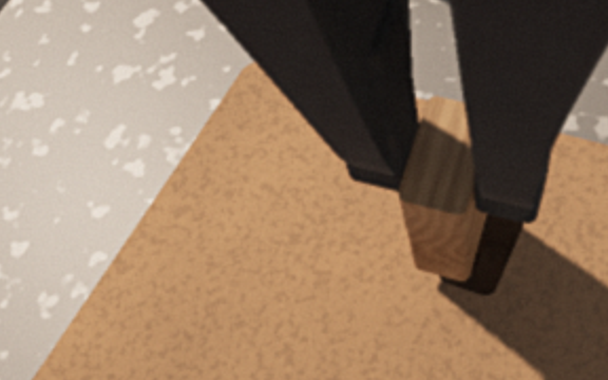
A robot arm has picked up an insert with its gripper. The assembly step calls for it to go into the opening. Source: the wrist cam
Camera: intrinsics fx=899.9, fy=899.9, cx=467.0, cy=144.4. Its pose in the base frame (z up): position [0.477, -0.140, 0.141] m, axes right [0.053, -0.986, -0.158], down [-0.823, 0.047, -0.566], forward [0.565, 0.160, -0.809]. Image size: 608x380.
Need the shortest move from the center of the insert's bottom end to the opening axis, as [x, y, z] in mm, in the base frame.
[-0.7, -4.1, 0.0]

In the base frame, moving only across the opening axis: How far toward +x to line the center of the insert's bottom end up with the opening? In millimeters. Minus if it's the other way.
-1
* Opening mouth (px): (483, 245)

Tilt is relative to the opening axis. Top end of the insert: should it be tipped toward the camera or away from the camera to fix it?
away

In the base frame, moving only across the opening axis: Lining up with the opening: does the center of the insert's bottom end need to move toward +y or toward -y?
-y
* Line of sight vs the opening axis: 30°

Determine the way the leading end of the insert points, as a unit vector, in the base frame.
[0.18, 0.15, -0.97]

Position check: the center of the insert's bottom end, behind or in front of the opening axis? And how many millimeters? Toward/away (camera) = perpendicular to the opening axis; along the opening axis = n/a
Behind, 2 mm

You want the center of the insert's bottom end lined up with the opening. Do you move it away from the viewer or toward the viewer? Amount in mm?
Toward, 2 mm
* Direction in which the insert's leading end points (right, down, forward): [0.01, 0.41, 0.91]

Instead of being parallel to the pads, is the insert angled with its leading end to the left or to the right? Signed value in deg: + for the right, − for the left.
-1
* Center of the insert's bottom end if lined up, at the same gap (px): (479, 233)

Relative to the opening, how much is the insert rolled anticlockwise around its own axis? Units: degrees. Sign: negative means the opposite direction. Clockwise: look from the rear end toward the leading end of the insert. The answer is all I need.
7

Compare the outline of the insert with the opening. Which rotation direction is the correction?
Clockwise

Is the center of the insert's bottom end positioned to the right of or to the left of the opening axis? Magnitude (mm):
Left, 4 mm

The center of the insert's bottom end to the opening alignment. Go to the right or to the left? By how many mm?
Right, 4 mm
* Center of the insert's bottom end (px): (452, 230)

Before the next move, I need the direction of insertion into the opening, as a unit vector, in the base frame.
[0.00, 0.00, -1.00]
